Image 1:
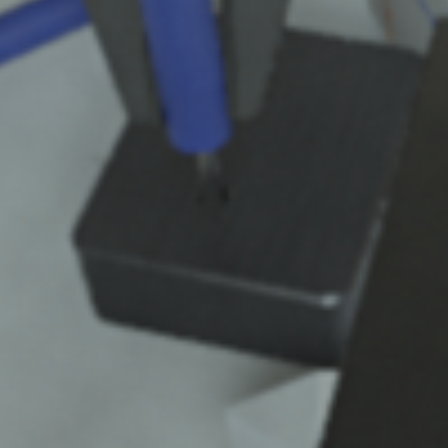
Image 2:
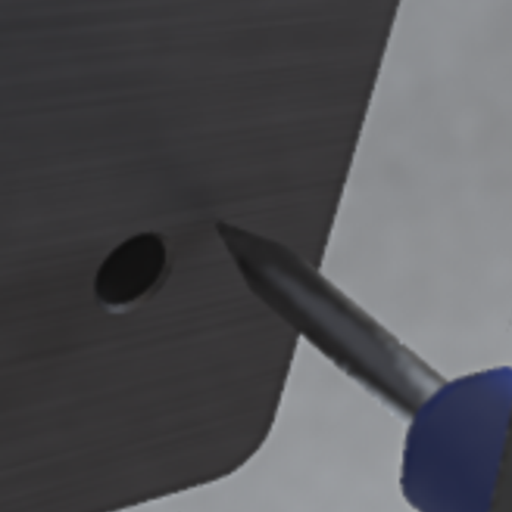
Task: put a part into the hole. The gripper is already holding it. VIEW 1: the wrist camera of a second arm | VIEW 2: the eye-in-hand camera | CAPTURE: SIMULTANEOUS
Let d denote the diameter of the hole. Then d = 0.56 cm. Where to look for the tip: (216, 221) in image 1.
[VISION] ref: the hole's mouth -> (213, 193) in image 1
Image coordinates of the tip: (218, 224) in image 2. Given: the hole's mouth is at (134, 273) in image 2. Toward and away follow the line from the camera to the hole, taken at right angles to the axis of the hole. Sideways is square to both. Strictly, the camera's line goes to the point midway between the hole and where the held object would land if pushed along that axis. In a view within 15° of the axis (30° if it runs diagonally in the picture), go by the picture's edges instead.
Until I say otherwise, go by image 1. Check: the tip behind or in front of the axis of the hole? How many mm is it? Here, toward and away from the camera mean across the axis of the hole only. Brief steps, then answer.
Image 1: tip at (216, 221), hole at (213, 193)
Image 2: tip at (218, 224), hole at (134, 273)
Let g be the gap along the axis, d the offset away from image 1's camera, and s the offset to the right in image 1
s ≈ -0.3 mm
In image 1 it looks -5.2 mm out along the axis: 0.64 g + 0.77 d = -5.2
In image 2 it looks 1.8 mm out along the axis: 0.78 g - 0.23 d - 0.59 s = 1.8
Solving: g = 0.1 mm, d = -6.8 mm
Answer: In front, 6.8 mm
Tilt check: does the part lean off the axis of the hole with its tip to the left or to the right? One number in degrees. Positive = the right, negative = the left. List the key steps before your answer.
Tip at (216, 221)
50 mm back along its center line: (180, 23)
If it were straight, that would be at (180, 23)
The difference has a component of 0.0 px to the right
At about 6.54 px/mm, that's 0.0 / 6.54 = 0.0 mm
Its rear end leans asin(0.0 / 50) = 0° that way
Answer: 0
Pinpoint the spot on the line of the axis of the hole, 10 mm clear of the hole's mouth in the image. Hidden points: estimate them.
(206, 158)
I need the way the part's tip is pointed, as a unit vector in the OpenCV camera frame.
[0.00, 0.61, 0.79]
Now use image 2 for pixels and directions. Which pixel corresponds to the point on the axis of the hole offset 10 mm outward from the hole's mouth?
(224, 355)
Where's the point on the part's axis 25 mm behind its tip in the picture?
(461, 433)
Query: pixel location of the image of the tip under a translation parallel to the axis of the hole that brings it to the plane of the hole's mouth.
(217, 223)
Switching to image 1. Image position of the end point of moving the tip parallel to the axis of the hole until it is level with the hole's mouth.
(216, 222)
